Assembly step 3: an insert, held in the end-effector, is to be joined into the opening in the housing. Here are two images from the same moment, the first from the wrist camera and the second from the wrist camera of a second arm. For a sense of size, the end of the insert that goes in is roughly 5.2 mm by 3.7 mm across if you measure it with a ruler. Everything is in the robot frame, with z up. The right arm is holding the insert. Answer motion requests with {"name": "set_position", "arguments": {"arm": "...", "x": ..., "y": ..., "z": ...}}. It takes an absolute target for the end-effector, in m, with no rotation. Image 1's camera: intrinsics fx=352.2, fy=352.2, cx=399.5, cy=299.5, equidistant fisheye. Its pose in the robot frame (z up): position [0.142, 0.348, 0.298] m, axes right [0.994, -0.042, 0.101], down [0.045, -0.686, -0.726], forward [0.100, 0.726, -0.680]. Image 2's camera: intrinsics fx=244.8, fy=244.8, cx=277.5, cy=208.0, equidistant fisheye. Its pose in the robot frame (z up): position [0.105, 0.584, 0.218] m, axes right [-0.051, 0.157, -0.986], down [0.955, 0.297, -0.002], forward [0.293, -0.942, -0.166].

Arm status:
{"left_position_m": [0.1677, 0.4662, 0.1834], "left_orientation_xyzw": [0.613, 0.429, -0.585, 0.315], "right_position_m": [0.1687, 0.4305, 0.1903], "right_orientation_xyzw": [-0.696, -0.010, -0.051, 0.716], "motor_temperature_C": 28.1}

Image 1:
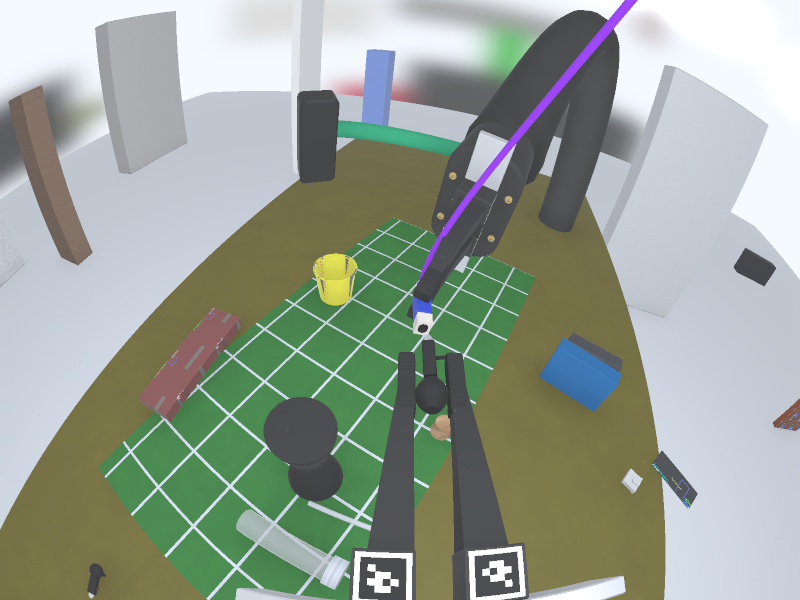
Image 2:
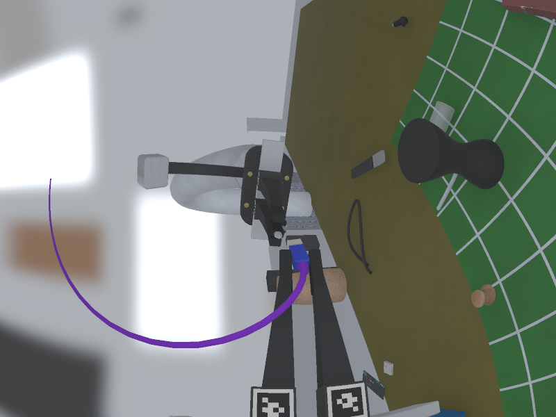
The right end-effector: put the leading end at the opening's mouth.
{"name": "set_position", "arguments": {"arm": "right", "x": 0.1687, "y": 0.4419, "z": 0.1828}}

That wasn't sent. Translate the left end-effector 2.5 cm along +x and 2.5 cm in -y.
{"name": "set_position", "arguments": {"arm": "left", "x": 0.1927, "y": 0.4412, "z": 0.1834}}
